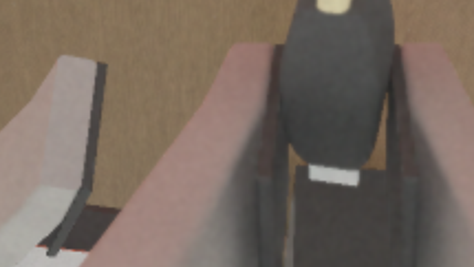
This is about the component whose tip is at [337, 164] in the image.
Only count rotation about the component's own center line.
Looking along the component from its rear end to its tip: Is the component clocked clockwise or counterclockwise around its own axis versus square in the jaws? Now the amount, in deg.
10 deg clockwise
